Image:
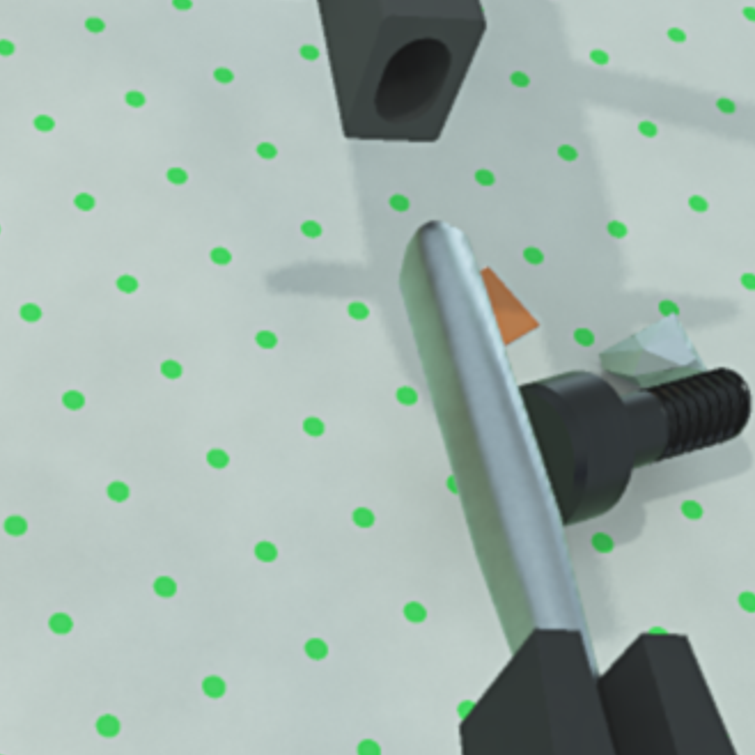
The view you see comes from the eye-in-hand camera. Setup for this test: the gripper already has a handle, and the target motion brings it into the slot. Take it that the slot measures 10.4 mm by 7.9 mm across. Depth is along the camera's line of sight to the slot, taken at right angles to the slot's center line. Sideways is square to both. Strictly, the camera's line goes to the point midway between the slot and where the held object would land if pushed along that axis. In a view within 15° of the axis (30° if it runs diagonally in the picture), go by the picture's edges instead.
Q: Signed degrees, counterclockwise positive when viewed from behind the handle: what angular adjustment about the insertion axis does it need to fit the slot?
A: +11
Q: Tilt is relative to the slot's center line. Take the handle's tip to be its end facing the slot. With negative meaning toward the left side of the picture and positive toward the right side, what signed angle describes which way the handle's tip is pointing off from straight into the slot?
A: -3°
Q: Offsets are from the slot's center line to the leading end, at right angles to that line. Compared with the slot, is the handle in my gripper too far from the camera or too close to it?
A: It's too far from the camera.
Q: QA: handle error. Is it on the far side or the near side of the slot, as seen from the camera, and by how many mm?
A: Far side, 3.9 mm
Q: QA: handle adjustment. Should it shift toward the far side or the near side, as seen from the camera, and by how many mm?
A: Near side, 3.9 mm
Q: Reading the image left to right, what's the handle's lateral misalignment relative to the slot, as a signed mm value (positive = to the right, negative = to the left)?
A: -2.3 mm
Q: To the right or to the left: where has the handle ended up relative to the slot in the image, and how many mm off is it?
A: To the left, 2.3 mm
